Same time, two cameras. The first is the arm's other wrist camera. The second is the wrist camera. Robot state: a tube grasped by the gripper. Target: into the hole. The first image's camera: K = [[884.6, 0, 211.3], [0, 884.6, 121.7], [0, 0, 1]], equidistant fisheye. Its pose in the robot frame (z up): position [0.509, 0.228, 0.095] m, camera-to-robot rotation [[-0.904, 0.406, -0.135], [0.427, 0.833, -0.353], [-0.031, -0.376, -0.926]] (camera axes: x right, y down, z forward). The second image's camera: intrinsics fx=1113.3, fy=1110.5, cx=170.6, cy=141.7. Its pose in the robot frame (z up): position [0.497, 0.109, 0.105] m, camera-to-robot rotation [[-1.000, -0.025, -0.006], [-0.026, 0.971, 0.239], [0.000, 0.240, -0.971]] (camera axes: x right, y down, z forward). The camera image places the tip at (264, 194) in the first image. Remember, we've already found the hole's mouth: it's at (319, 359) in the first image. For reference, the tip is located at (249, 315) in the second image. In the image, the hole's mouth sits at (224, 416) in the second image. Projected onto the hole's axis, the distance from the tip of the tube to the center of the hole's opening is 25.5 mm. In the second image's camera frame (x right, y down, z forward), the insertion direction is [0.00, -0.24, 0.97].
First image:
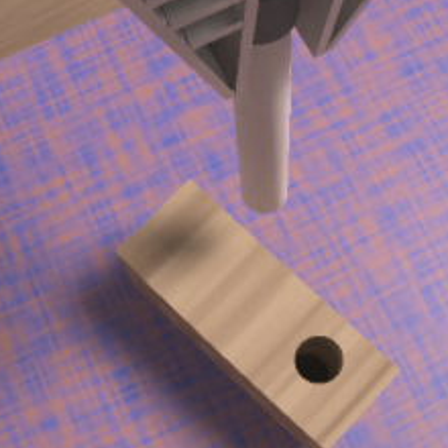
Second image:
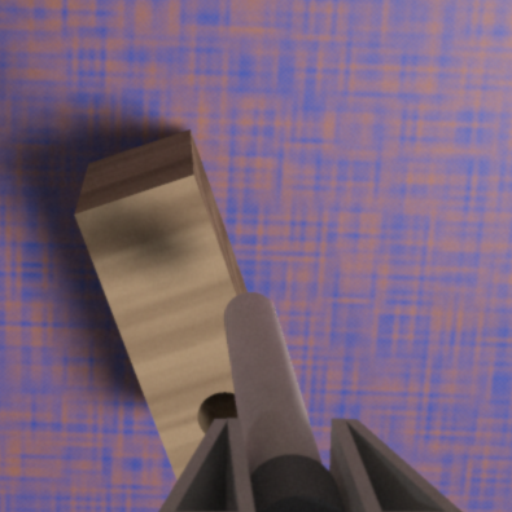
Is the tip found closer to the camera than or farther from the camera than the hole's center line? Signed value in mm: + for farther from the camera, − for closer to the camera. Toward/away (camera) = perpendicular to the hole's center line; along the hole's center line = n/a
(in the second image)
-31.7
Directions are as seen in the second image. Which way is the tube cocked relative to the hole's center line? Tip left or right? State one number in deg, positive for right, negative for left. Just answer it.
-1
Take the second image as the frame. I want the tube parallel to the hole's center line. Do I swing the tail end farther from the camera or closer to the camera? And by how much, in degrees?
farther, 5°
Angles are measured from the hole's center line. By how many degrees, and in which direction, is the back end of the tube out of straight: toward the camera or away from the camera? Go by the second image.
5°, toward the camera
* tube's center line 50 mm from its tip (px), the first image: (260, 69)
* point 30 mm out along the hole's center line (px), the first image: (333, 341)
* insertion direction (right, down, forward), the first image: [0.03, 0.38, 0.93]
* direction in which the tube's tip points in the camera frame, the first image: [0.07, 0.44, 0.89]
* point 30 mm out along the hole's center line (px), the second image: (232, 499)
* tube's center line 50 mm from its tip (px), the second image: (277, 439)
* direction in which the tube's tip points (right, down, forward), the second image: [0.00, -0.16, 0.99]
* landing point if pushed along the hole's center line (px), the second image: (240, 264)
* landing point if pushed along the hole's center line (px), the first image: (261, 228)
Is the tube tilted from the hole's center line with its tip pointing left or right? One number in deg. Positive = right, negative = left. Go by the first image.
+2
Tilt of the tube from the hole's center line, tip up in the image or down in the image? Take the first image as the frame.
down
